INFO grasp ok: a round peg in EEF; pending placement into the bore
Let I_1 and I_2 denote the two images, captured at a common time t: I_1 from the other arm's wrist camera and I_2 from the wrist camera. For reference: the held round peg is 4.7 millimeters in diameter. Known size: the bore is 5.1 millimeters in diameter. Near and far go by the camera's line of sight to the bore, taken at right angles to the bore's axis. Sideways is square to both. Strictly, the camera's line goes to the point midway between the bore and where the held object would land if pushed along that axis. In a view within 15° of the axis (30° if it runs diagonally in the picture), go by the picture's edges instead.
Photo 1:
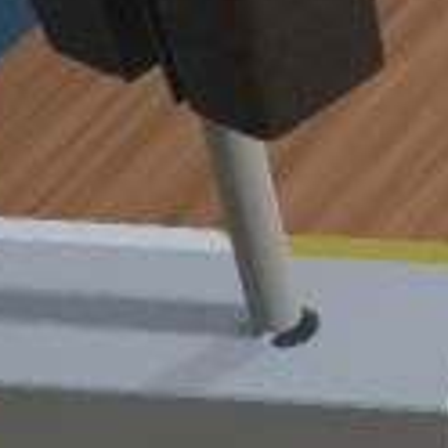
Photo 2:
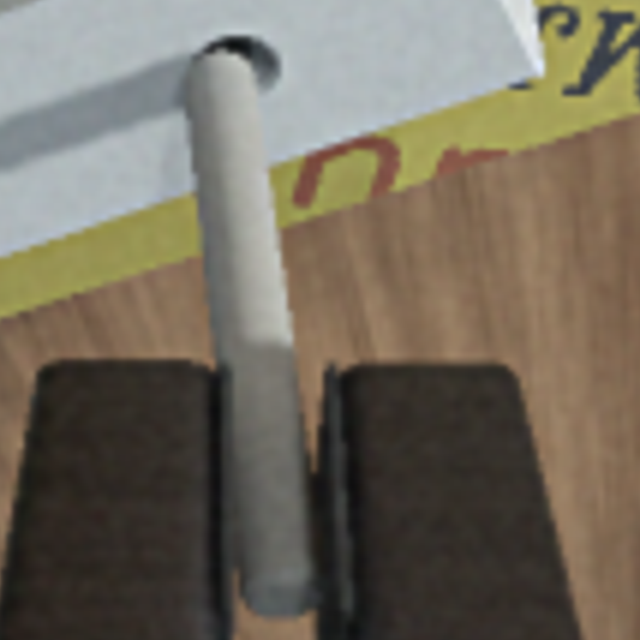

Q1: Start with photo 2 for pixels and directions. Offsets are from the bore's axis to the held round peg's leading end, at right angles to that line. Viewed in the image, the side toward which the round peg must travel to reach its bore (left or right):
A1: Right
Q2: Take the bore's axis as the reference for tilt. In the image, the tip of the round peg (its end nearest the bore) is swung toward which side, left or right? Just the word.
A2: left
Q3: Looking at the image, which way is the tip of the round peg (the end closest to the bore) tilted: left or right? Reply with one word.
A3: left
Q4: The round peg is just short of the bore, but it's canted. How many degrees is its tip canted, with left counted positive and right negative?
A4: +4.5°
